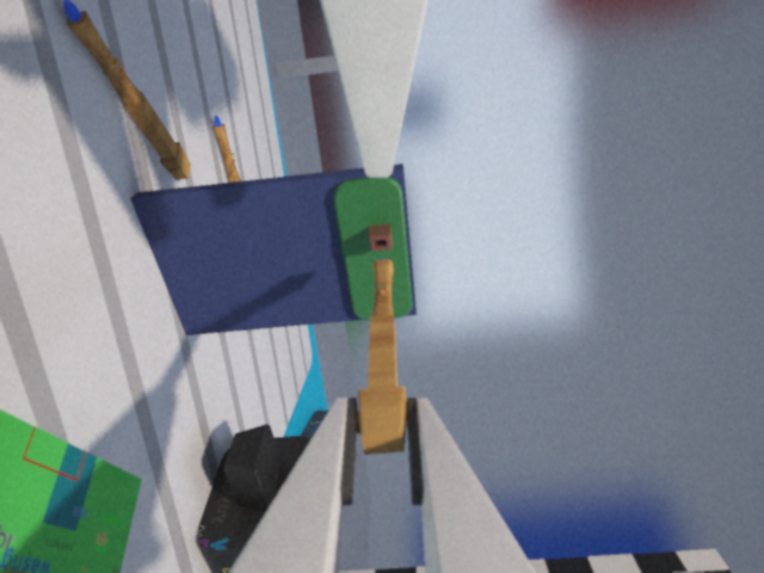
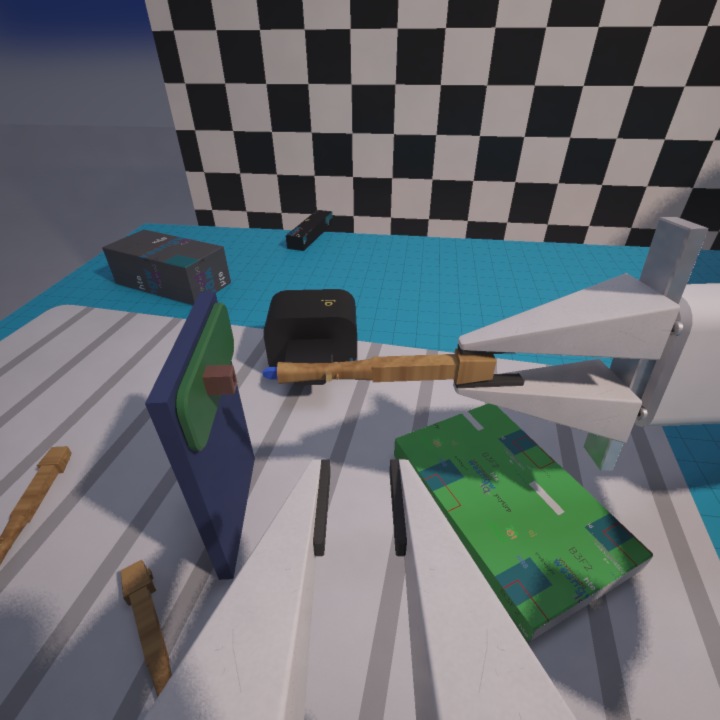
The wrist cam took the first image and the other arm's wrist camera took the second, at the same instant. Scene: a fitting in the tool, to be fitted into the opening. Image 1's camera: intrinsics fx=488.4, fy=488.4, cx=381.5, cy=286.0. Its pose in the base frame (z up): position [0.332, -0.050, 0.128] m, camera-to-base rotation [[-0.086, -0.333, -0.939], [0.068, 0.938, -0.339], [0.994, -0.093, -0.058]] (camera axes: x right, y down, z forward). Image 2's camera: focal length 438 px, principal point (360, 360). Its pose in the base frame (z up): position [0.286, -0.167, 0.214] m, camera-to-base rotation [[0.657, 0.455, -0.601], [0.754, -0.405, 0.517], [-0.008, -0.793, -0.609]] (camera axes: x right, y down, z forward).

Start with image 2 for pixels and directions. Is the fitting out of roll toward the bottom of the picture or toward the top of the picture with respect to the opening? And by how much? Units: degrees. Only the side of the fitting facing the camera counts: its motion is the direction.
Hard to tell from this view: somewhere between 19 degrees up and 11 degrees down. I'd look again from closer, or from another side.
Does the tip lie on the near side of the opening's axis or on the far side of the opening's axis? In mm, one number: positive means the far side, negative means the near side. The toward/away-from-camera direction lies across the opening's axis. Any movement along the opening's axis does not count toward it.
1
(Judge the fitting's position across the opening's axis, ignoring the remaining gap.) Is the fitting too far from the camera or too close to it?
Too far from the camera, by 1 mm.
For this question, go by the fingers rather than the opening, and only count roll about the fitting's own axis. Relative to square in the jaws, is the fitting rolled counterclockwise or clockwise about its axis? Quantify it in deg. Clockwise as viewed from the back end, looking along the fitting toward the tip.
Can't tell exactly from this view: somewhere between 5 degrees clockwise and 24 degrees counterclockwise. A closer look or another angle would help.
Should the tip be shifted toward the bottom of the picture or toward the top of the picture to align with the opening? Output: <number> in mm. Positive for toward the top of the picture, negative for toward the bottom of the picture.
-2
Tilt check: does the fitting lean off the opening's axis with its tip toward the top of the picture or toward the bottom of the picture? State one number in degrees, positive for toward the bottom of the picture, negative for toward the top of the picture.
0
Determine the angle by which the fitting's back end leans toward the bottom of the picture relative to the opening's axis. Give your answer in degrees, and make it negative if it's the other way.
0
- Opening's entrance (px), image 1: (380, 243)
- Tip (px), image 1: (383, 260)
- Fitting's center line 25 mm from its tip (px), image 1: (383, 300)
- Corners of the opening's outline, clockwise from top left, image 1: (374, 240), (386, 239), (386, 246), (375, 247)
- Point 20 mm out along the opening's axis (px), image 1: (380, 271)
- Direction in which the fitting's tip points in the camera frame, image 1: [0.00, -0.53, 0.85]
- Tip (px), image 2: (262, 373)
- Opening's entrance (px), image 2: (234, 379)
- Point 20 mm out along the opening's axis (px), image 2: (293, 377)
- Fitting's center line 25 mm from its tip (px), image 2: (335, 370)
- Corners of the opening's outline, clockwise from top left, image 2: (233, 372), (236, 381), (234, 386), (232, 377)
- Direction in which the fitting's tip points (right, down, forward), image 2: [-1.00, 0.04, -0.04]
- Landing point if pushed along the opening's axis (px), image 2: (234, 374)
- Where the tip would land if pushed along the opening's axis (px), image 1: (383, 247)
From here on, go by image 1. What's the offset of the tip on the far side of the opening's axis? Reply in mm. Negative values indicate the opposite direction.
2
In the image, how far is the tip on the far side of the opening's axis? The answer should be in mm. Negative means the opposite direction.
2
